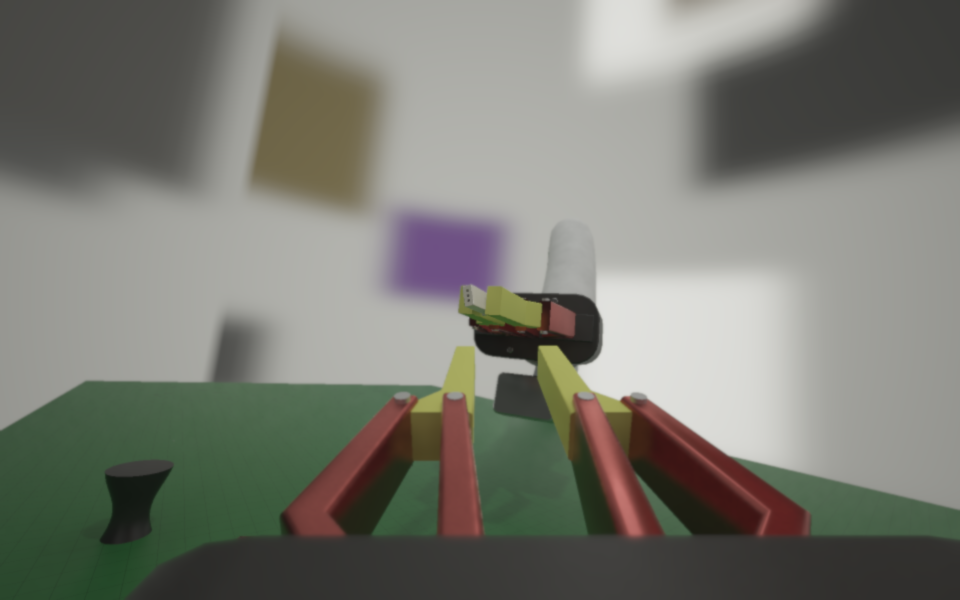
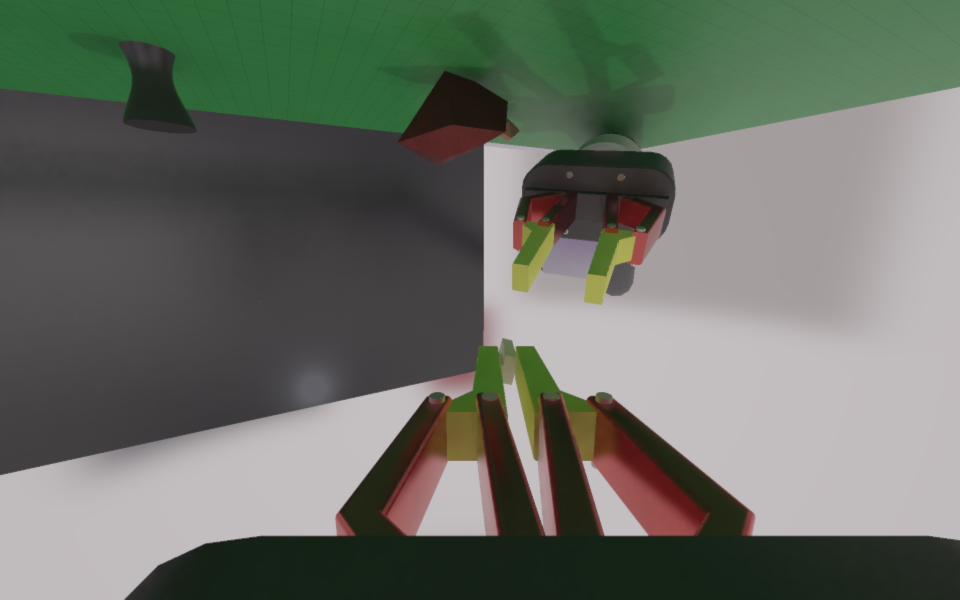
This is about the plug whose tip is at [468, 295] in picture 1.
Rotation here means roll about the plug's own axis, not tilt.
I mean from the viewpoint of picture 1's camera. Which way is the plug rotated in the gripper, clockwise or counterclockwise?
counterclockwise

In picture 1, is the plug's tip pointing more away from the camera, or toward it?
toward

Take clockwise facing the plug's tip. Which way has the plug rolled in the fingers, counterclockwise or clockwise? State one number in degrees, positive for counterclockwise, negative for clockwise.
14

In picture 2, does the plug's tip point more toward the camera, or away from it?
away
